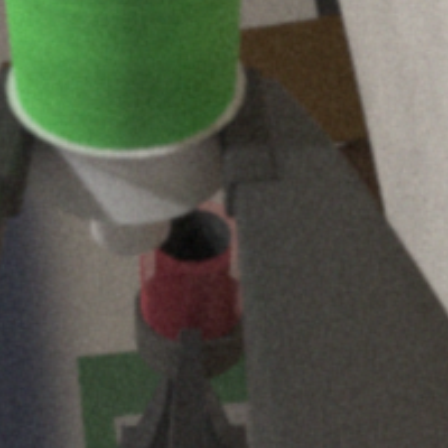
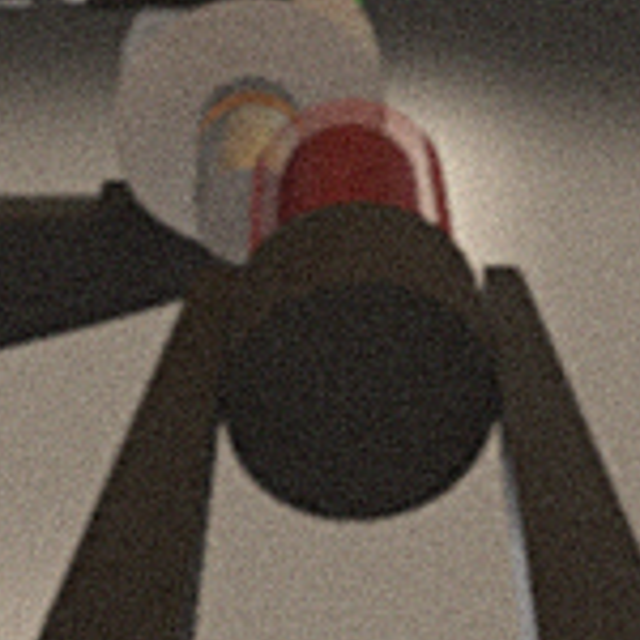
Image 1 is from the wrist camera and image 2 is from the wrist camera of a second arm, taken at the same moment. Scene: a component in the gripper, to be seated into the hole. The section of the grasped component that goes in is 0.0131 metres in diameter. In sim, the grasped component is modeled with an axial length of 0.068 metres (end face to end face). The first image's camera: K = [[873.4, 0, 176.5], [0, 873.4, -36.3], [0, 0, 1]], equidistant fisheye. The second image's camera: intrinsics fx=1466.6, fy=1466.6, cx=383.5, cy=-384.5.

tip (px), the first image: (130, 228)
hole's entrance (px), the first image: (193, 234)
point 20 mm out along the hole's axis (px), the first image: (194, 152)
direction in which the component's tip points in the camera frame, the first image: [-0.01, 0.87, 0.49]
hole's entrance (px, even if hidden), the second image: (348, 187)
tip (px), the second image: (251, 215)
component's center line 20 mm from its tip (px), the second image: (250, 120)
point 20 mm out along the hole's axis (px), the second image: (342, 89)
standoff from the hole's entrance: 0.0121 m
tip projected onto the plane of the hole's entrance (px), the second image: (247, 284)
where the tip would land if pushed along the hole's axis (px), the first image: (132, 276)

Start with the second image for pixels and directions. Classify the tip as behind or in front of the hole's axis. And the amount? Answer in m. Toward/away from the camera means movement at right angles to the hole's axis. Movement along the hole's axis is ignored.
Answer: 0.0109 m behind

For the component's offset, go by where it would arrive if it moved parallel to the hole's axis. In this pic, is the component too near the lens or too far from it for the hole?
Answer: Too far

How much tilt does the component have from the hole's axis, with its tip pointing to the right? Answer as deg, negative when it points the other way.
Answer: 2

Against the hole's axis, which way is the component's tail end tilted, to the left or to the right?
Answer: left

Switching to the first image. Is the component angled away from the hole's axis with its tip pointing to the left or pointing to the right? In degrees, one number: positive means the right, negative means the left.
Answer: 0
